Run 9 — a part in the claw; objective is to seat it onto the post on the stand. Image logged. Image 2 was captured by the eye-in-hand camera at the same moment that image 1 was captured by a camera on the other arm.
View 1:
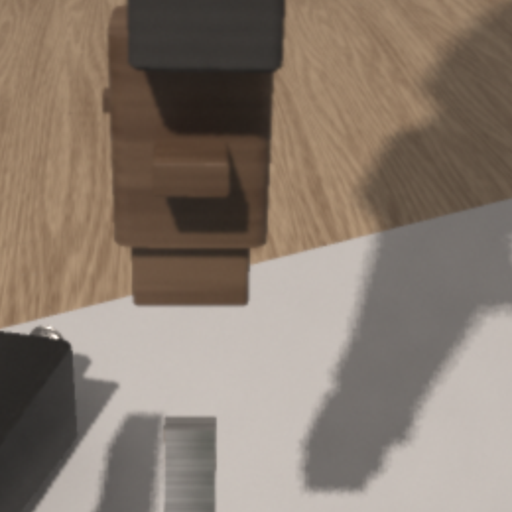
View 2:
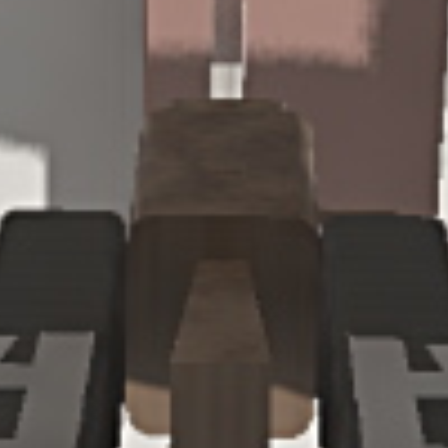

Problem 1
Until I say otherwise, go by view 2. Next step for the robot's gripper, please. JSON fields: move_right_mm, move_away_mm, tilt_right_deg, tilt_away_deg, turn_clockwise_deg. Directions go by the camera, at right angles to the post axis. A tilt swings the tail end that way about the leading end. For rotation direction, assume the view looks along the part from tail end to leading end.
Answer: {"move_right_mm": 0.0, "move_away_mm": 0.0, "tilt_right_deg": 0, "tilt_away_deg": 0, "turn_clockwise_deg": 0}
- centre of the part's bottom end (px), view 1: (190, 287)
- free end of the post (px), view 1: (190, 423)
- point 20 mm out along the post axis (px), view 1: (190, 283)
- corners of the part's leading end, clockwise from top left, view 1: (136, 269), (245, 269), (248, 307), (132, 307)
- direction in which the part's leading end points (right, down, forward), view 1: [-0.02, 0.87, 0.49]
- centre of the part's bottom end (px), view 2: (224, 175)
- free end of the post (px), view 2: (226, 101)
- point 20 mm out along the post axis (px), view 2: (224, 178)
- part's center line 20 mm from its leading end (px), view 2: (223, 268)
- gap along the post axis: 19 mm
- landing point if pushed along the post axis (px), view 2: (226, 101)
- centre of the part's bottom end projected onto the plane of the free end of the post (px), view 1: (190, 423)
